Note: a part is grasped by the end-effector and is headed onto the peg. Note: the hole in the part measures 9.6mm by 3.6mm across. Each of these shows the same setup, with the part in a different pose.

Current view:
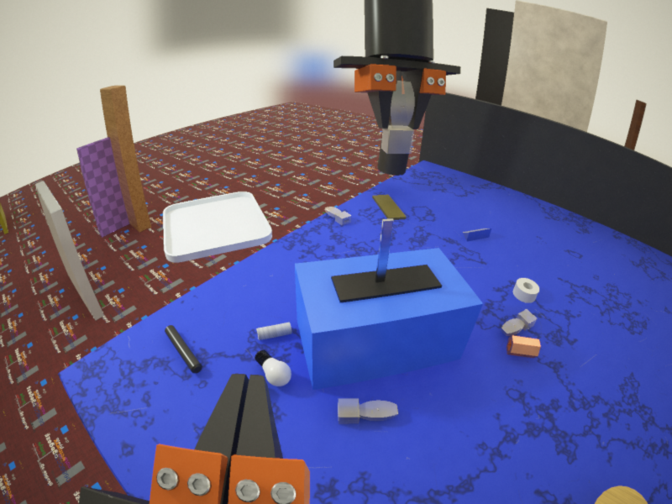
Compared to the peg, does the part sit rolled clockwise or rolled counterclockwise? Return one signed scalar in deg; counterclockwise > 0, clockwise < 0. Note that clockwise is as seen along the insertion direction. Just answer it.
0.0

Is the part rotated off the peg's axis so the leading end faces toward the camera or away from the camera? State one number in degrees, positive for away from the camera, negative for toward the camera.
0.0

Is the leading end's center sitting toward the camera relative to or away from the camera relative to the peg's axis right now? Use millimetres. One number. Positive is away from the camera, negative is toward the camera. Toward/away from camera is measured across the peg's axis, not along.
0.0

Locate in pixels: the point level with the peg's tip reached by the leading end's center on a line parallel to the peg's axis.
[388, 219]

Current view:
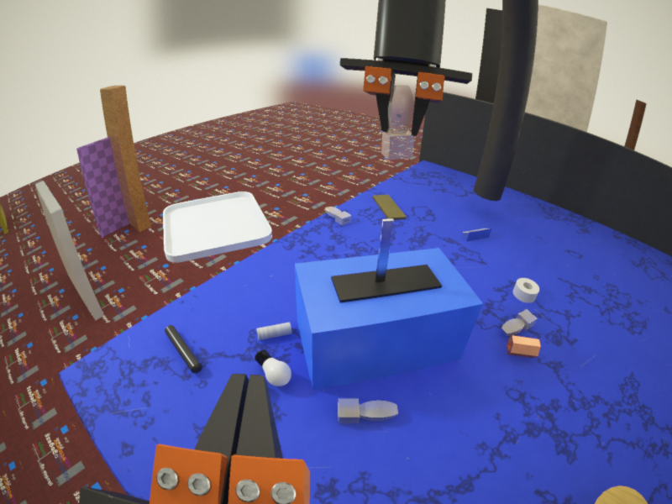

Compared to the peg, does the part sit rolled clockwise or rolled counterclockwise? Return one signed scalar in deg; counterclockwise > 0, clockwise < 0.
3.7

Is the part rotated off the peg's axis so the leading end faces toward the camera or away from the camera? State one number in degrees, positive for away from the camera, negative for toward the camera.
4.1

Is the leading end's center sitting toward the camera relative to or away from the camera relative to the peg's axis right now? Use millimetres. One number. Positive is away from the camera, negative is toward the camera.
-4.0

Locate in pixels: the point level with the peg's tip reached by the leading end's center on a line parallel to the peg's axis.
[388, 222]

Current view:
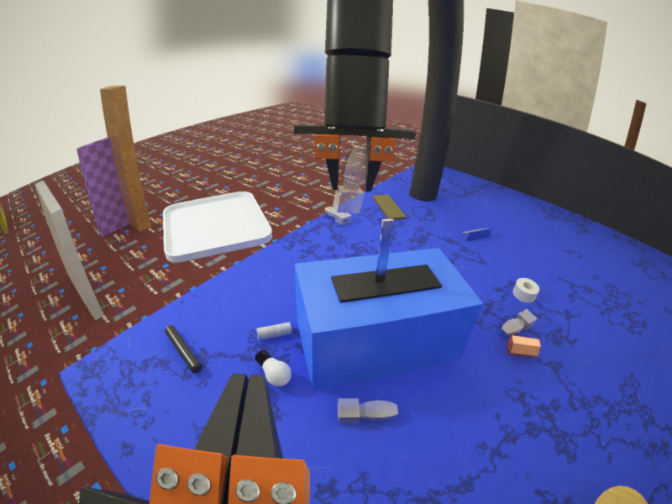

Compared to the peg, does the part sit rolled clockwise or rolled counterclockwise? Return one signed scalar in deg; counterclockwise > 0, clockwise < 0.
0.9

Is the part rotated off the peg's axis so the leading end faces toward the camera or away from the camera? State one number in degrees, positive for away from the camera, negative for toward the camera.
-6.1

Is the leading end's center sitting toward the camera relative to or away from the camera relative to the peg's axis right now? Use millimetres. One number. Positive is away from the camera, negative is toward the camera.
0.5

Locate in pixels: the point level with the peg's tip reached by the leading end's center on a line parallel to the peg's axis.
[346, 215]

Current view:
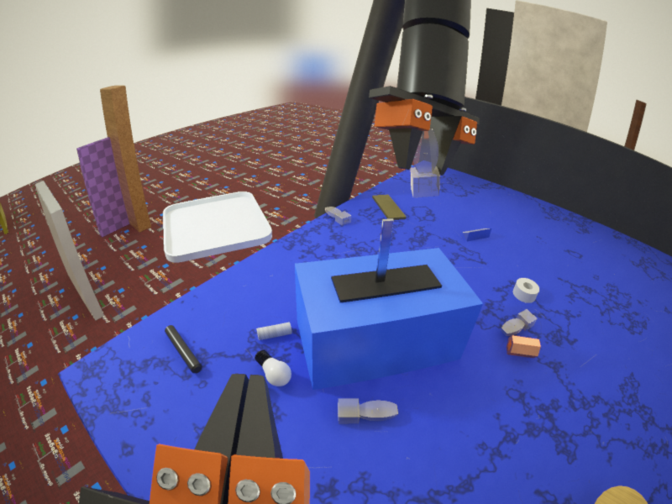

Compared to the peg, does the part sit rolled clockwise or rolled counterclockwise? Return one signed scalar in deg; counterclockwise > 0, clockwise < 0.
-16.4

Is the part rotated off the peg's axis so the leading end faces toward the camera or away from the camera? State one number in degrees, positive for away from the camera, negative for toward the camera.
13.4

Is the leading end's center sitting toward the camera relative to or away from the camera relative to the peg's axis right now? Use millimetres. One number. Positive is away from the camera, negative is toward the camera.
-8.6

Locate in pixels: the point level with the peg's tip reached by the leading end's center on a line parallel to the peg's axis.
[418, 230]
